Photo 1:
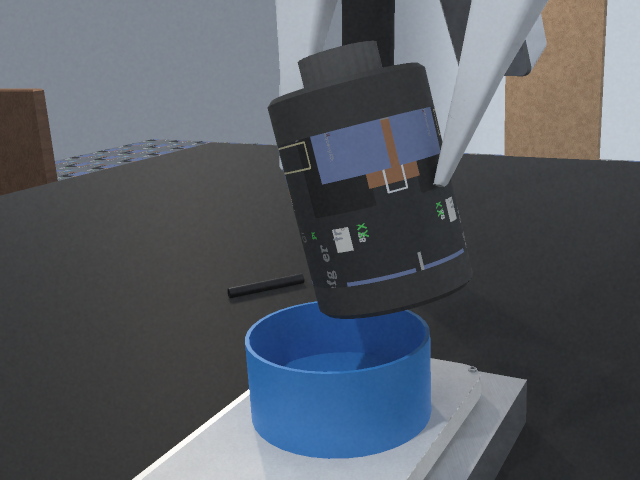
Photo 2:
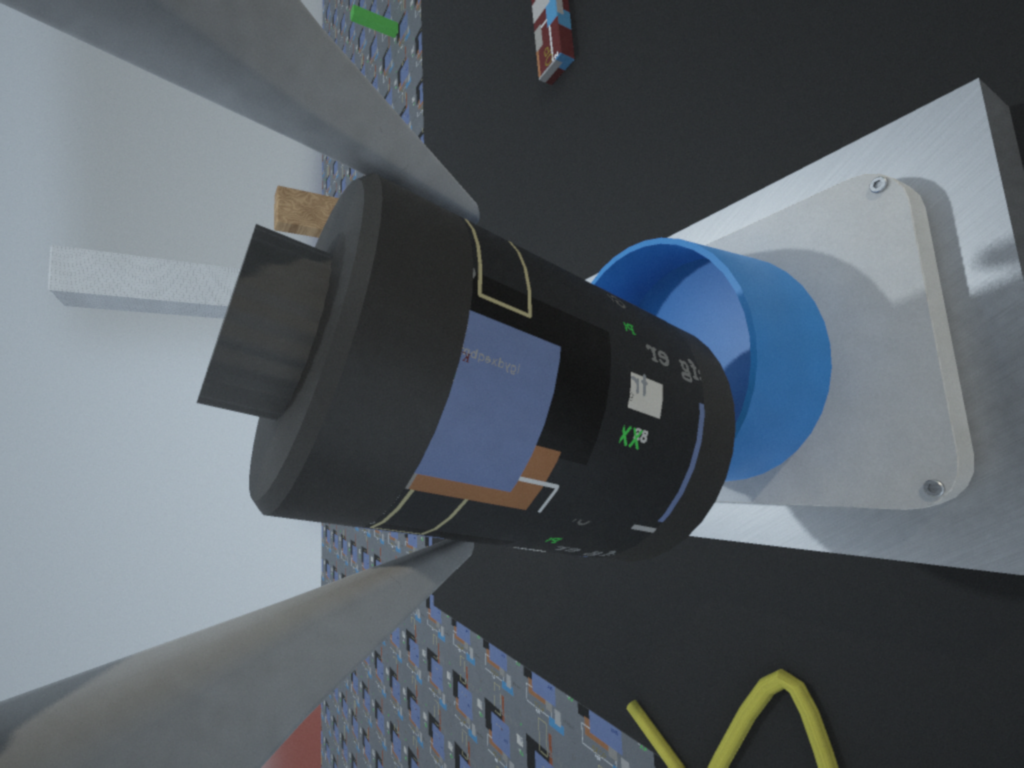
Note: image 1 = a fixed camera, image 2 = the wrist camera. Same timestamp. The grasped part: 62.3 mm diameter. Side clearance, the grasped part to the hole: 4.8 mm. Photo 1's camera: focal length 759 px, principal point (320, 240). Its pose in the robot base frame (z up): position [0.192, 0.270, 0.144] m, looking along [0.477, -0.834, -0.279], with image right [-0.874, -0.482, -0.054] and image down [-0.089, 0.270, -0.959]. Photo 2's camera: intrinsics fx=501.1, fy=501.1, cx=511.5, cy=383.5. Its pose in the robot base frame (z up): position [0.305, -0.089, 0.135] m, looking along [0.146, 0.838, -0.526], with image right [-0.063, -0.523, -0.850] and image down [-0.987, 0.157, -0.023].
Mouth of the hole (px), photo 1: (337, 332)
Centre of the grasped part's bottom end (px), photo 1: (396, 295)
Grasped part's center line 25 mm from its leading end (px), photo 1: (381, 234)
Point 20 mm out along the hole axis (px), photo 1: (334, 286)
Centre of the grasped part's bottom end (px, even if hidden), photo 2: (632, 438)
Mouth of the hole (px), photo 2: (641, 364)
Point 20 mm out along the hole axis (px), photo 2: (590, 361)
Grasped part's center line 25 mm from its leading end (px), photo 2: (560, 416)
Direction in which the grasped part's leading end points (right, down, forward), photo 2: [0.82, 0.27, 0.51]
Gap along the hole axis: 16.0 mm
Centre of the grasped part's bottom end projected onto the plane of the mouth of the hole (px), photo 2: (673, 436)
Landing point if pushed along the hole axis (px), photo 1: (397, 332)
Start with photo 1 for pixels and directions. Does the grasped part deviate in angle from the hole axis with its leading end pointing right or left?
Right
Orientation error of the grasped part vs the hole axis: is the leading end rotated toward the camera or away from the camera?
Toward
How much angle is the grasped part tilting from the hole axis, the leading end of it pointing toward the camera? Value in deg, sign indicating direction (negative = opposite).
9
